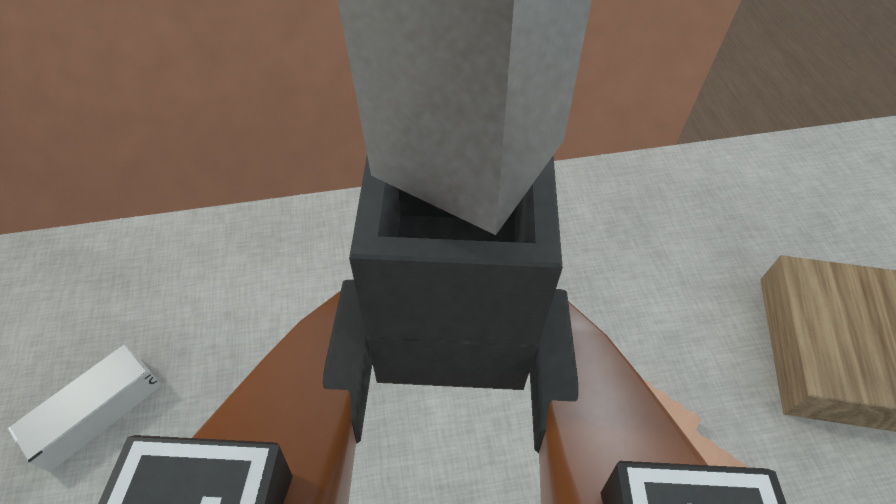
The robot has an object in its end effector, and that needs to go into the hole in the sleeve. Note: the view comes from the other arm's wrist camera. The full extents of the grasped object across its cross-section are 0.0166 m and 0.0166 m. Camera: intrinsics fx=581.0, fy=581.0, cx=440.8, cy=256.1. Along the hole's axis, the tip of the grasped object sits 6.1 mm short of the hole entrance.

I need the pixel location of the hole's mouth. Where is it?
(459, 180)
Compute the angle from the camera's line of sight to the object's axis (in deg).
44 degrees
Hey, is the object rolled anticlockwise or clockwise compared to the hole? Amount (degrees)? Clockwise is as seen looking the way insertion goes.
clockwise, 30 degrees
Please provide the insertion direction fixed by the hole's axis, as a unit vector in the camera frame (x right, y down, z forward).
[0.00, 0.57, 0.82]
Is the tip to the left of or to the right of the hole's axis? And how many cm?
right, 0.11 cm
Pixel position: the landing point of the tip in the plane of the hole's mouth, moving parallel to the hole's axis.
(467, 191)
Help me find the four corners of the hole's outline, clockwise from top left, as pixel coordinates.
(393, 126), (530, 132), (535, 243), (377, 236)
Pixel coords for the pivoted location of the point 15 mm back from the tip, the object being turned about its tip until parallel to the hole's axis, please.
(476, 47)
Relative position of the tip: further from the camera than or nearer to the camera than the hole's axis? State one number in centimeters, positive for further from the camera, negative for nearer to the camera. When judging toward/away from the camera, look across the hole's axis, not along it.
-0.18
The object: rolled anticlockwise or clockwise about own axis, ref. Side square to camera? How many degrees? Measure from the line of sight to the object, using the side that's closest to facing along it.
clockwise, 31 degrees
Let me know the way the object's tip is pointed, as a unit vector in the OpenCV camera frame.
[0.03, 0.56, 0.83]
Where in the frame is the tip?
(469, 157)
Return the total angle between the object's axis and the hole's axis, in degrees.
2 degrees
